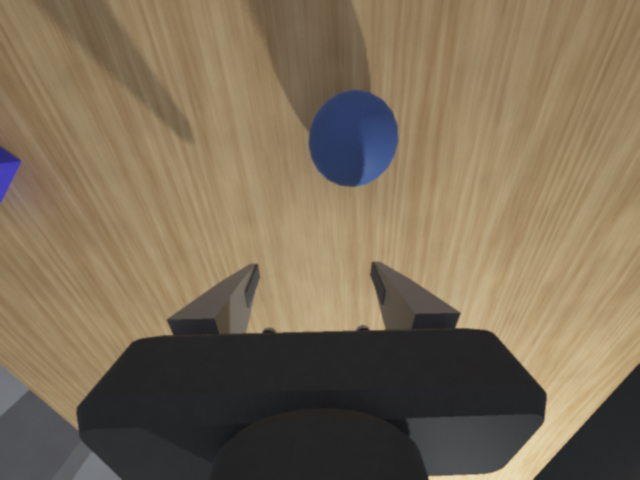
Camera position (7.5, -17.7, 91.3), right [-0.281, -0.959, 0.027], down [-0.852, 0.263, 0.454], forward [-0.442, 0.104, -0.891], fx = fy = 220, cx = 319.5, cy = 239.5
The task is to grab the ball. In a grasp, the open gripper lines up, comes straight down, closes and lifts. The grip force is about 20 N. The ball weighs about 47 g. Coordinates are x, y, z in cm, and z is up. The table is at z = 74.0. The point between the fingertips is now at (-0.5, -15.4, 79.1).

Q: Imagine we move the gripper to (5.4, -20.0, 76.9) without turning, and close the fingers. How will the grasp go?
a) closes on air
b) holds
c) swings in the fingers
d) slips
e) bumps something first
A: b

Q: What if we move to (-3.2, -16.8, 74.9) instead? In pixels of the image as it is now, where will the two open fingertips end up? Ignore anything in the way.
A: (297, 263) and (381, 262)

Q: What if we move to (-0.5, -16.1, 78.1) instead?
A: (272, 259) and (377, 257)

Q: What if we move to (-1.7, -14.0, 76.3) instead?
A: (256, 266) and (348, 264)

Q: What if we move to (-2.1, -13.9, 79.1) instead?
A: (249, 293) and (354, 291)

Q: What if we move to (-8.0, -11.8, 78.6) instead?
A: (256, 346) and (343, 344)

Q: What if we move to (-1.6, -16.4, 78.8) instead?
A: (280, 276) and (387, 274)

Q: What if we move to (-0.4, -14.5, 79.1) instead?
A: (246, 273) and (357, 271)

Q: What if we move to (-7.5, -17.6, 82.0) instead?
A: (323, 368) and (431, 365)
